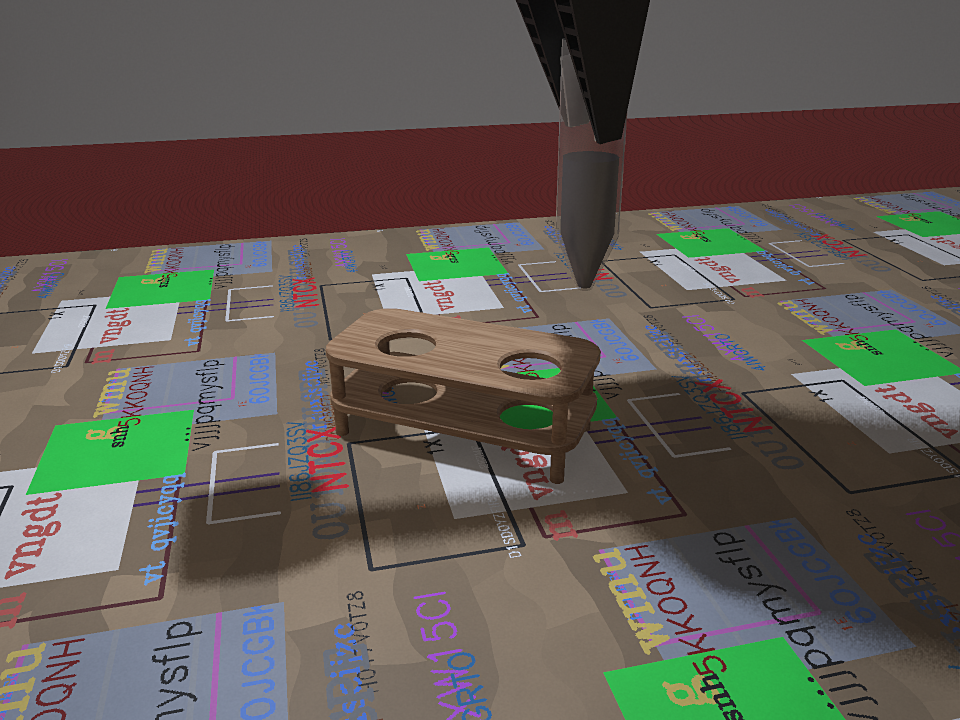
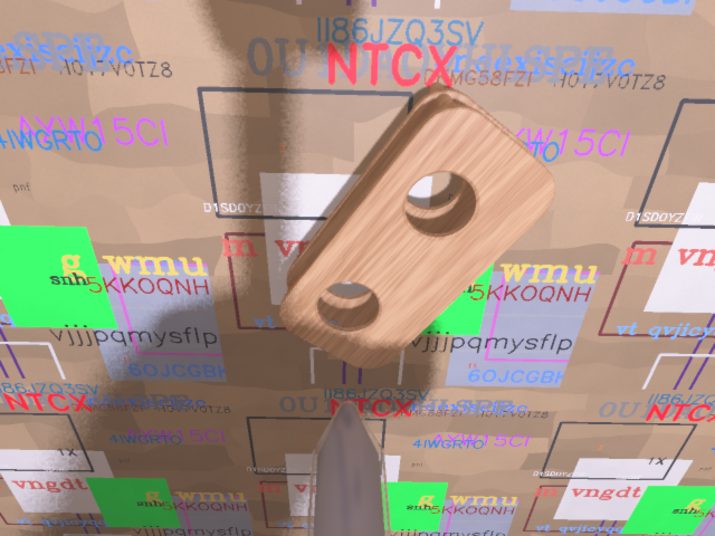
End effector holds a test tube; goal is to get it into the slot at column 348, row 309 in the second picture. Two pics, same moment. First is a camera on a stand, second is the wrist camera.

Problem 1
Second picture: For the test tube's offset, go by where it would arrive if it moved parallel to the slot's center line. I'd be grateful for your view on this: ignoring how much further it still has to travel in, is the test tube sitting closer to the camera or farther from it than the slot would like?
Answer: farther
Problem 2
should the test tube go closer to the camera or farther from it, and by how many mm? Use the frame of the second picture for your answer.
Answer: closer to the camera, 18 mm
